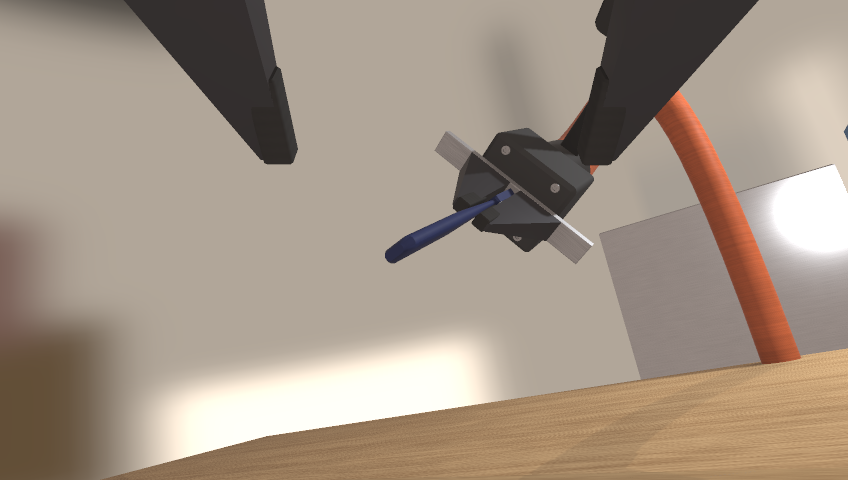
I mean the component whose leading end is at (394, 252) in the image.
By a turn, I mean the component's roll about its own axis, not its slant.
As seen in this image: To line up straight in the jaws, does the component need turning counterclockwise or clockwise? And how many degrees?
Counterclockwise, 18 degrees
